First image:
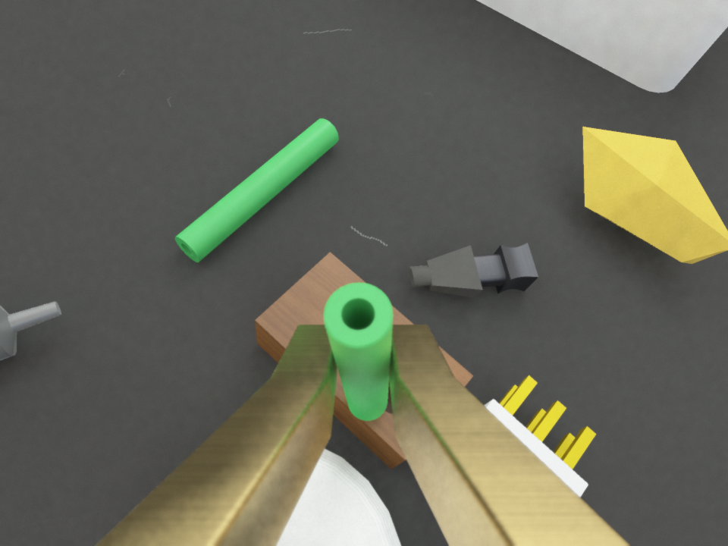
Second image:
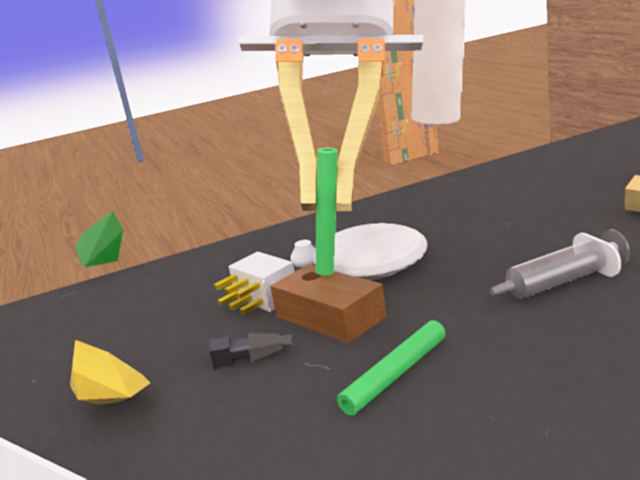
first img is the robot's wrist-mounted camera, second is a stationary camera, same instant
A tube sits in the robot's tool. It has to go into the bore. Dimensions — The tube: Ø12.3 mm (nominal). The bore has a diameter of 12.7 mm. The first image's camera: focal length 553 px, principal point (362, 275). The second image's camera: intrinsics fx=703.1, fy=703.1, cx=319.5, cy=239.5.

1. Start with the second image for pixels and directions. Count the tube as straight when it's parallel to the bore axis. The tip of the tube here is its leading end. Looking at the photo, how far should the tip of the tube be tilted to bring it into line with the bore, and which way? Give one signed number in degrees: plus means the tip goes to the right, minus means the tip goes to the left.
10°

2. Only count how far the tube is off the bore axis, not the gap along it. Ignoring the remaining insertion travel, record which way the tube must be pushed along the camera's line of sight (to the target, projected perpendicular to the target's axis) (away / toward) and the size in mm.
Toward, 1.5 mm

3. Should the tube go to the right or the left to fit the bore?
It should go to the left.

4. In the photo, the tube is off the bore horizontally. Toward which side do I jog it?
The left side

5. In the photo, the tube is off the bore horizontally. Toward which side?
The right side
